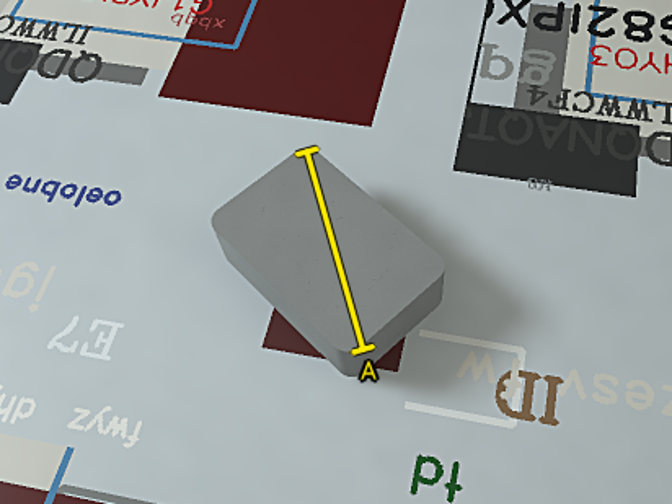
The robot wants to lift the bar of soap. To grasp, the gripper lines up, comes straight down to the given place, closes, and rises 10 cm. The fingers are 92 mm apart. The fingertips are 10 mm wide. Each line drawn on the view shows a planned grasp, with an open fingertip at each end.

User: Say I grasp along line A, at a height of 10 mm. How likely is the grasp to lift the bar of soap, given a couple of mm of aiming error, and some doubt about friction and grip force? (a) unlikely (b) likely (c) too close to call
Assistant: a
